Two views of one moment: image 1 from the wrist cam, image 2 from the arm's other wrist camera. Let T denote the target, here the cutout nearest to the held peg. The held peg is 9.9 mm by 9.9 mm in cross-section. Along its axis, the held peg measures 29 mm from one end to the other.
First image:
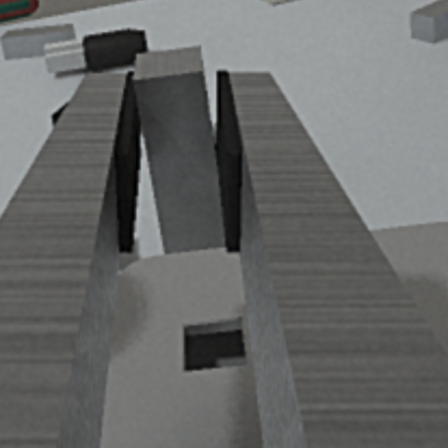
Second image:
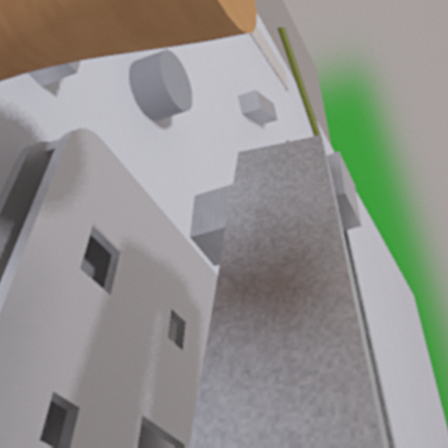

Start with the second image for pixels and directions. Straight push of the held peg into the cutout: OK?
Yes. It's lined up and straight, so push it straight in.
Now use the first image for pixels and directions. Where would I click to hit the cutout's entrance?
[213, 343]
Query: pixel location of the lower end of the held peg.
[195, 231]
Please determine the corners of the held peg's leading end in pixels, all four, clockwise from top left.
[165, 216], [224, 209], [228, 246], [164, 254]
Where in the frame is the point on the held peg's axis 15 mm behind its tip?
[182, 148]
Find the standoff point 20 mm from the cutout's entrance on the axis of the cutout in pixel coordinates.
[197, 244]
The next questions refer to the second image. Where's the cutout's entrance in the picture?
[102, 259]
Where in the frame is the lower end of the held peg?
[204, 230]
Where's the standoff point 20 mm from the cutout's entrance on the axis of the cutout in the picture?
[192, 234]
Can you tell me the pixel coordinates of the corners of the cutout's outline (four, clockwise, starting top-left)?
[94, 224], [121, 252], [111, 295], [81, 268]
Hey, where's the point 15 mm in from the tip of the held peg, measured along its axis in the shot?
[276, 209]
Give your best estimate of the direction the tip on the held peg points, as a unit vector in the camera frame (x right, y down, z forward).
[-0.93, 0.30, 0.20]
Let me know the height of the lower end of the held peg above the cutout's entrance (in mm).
22.5
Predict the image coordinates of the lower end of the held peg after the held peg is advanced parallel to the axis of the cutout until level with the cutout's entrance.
[102, 259]
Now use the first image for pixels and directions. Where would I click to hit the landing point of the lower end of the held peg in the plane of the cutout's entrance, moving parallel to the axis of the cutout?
[213, 343]
